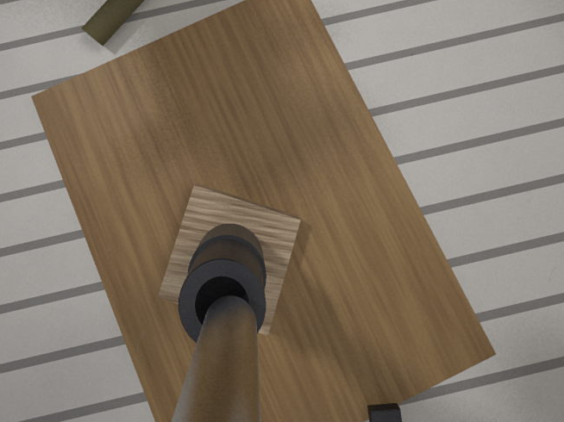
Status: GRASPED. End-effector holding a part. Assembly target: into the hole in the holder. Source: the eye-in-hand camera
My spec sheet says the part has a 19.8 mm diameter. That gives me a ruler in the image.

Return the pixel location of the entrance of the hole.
(222, 304)

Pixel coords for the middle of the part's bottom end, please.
(230, 323)

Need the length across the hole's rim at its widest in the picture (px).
58 px

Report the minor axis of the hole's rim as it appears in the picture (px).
54 px

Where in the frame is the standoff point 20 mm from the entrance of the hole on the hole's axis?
(218, 325)

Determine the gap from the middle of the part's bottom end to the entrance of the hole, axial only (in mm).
11.3 mm

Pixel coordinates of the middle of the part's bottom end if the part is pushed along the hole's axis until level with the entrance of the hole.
(231, 312)

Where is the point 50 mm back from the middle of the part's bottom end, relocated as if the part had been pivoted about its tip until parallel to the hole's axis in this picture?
(222, 403)

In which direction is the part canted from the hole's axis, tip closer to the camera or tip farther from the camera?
Farther

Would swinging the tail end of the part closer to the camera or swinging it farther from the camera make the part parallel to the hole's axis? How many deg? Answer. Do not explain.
Farther, 2.6°

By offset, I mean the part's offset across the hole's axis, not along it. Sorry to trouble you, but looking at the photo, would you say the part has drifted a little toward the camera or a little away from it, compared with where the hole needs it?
away

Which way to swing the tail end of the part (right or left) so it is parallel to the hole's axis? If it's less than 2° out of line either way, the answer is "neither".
neither
